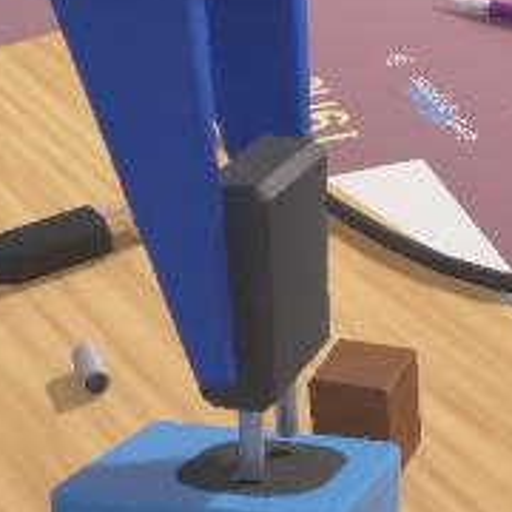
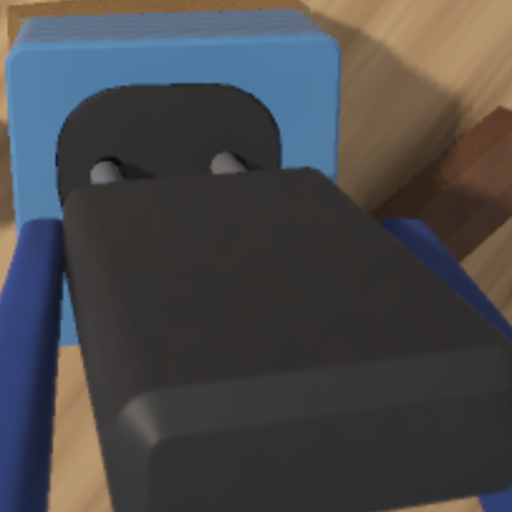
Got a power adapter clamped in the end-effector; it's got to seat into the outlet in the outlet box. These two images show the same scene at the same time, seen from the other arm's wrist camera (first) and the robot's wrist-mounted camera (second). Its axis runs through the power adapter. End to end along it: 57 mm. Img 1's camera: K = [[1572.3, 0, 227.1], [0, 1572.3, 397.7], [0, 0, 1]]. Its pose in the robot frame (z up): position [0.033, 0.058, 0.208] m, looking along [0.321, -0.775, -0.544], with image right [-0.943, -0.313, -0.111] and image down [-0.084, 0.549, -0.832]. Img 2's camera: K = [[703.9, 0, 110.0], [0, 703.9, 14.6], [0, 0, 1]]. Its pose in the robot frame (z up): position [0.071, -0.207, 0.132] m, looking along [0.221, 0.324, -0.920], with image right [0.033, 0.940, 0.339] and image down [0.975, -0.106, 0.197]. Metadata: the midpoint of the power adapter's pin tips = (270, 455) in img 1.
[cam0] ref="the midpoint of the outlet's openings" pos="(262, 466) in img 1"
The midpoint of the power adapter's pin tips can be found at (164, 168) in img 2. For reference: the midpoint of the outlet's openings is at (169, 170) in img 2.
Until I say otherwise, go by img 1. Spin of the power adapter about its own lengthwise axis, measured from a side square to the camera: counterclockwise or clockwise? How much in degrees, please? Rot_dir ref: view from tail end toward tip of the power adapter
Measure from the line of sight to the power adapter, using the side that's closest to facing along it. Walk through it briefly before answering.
Across its tip, its midline runs from (260, 453) to (281, 456)
Square to the camera, that would run from (259, 455) to (281, 454)
So it's rolled about 21° clockwise
So: Clockwise, 21 deg

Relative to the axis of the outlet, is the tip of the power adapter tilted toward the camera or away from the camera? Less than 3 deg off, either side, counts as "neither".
Away

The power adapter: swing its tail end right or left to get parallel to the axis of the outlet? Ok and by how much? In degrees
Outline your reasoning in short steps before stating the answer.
Tip at (270, 455)
50 mm back along its center line: (261, 196)
If it were straight, that would be at (272, 186)
The difference has a component of 11.3 px left
At about 5.68 px/mm, that's 11.3 / 5.68 = 2.0 mm
Its tail end leans asin(2.0 / 50) = 2° that way, so its tip points right
So: Right, 2 deg

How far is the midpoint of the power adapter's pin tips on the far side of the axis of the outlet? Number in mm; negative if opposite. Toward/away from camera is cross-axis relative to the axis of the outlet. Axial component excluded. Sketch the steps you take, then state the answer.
Img 1: tip at (270, 455), outlet at (262, 466)
Img 2: tip at (164, 168), outlet at (169, 170)
Let g be the gap along the axis, d the offset away from img 1's camera, and s the offset to the right in img 1
s ≈ 1.5 mm
In img 1 it looks 2.1 mm out along the axis: 0.96 g + 0.29 d = 2.1
In img 2 it looks -0.7 mm across the axis (right is positive): -0.99 d - 0.16 s = -0.7
Solving: g = 2.0 mm, d = 0.5 mm
So: 0.5
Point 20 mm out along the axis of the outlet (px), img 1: (263, 362)
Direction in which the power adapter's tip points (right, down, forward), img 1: [0.04, 0.91, 0.41]
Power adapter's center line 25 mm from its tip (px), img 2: (215, 253)
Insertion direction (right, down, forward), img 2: [0.00, -0.22, 0.98]
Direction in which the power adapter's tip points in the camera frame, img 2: [-0.17, -0.20, 0.96]
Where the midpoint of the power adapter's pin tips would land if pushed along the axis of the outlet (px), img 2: (163, 163)
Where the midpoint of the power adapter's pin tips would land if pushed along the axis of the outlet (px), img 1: (270, 465)
